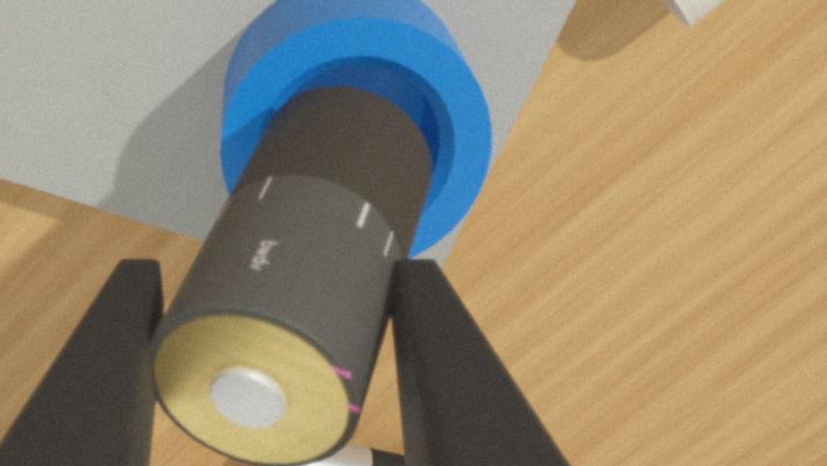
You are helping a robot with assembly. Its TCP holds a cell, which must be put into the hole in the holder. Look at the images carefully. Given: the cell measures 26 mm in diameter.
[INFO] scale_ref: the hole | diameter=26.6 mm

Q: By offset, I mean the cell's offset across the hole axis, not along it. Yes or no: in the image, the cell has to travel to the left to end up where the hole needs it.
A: No

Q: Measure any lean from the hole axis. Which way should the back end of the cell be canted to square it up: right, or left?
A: It should be canted right.

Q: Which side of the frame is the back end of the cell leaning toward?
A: Left

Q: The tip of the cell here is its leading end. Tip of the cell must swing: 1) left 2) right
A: 1

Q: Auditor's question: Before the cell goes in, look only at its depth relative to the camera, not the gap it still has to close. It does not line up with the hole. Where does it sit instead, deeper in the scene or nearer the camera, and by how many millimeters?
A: Nearer the camera, 1.2 mm

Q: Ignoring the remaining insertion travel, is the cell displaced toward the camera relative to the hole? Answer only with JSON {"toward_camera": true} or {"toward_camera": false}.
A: {"toward_camera": true}

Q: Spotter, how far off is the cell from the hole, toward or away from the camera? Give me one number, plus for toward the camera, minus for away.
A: +1.2 mm

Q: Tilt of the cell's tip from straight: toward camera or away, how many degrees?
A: Toward, 6°

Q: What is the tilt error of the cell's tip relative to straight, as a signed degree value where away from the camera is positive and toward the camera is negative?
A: -6°

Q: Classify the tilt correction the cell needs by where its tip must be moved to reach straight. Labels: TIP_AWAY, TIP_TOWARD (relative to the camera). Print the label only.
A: TIP_AWAY
